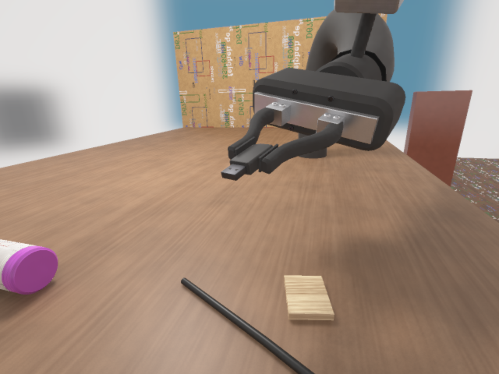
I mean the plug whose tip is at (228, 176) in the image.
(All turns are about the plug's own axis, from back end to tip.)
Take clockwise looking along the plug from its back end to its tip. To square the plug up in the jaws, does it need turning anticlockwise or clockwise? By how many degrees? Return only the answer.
anticlockwise, 11 degrees
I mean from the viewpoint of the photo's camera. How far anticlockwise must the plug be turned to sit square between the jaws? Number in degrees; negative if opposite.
-11
